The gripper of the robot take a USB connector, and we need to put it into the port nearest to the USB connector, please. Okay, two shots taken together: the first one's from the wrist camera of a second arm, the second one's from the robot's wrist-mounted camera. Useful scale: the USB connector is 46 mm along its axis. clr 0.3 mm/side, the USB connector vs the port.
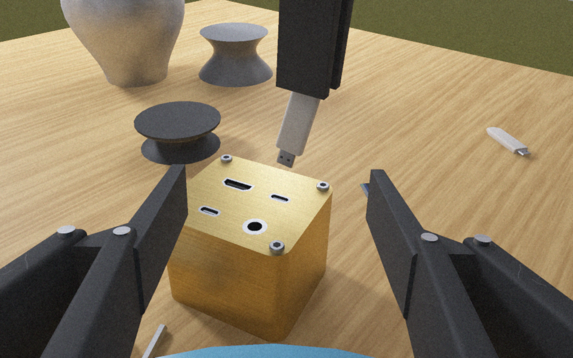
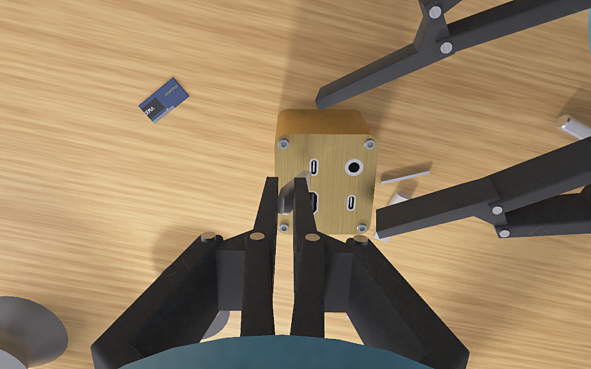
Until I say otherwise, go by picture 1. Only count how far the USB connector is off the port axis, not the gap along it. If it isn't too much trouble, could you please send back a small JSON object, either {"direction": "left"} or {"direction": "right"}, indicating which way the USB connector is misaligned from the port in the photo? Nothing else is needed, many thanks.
{"direction": "right"}

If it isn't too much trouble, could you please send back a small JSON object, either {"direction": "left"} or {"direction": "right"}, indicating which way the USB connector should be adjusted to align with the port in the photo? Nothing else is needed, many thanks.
{"direction": "left"}

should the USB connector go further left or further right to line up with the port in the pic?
further left

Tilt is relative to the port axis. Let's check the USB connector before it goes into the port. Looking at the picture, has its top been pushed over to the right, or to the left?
Right

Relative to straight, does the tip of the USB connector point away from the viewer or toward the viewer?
toward

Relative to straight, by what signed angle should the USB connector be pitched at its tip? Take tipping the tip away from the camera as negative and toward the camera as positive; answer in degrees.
-13°

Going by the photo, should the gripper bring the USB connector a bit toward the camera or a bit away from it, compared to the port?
A bit toward the camera, 3 mm.

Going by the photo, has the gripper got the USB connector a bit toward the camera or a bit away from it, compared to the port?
A bit away from the camera, 3 mm.
